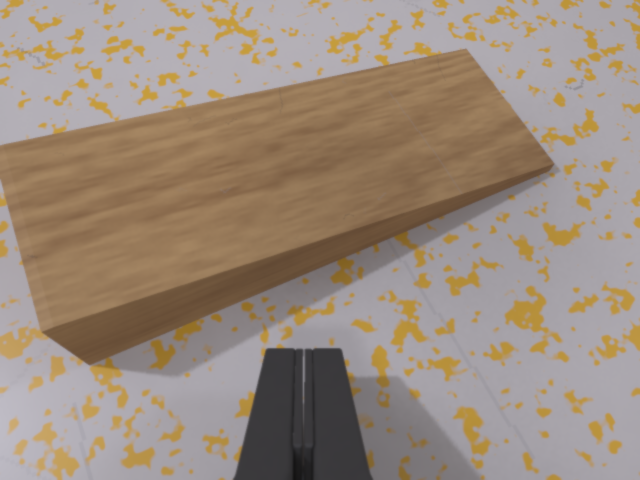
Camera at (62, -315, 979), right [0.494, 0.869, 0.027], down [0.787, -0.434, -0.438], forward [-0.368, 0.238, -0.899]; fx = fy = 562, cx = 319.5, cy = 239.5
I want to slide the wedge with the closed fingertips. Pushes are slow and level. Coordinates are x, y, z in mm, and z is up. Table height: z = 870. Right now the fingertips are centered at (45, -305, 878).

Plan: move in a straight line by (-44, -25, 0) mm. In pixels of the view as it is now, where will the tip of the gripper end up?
(80, 258)

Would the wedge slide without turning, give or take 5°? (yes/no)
no
